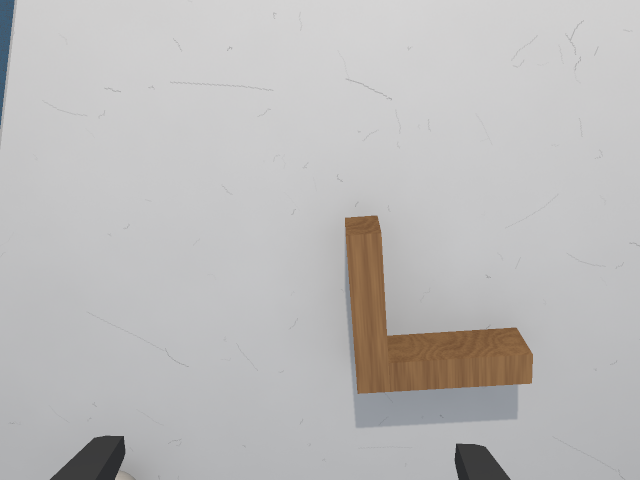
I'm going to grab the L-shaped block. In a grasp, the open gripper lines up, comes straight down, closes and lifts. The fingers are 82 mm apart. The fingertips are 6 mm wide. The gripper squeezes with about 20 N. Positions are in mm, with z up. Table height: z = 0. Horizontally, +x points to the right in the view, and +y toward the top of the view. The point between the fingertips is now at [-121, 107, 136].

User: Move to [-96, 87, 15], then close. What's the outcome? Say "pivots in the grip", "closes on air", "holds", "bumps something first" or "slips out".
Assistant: holds
